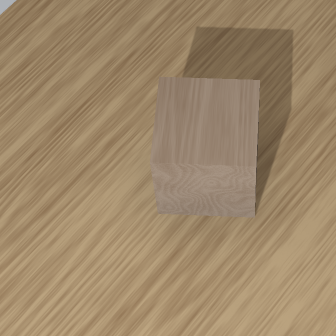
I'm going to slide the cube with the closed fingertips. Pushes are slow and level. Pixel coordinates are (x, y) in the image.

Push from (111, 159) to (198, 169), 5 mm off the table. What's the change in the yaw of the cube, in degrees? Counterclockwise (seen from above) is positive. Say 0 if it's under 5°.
0
